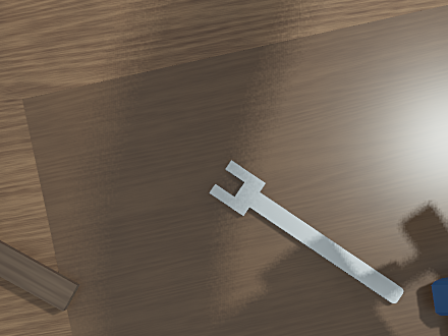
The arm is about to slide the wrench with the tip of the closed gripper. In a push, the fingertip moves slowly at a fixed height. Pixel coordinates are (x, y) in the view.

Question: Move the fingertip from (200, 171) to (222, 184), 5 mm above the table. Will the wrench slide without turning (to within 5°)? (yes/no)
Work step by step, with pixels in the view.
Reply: In the view, it goes mostly right.
The center of mass is at (301, 231).
The push's line passes through the center of mass.
Pushing right, through the center of mass, slides it with almost no turn.
Answer: yes
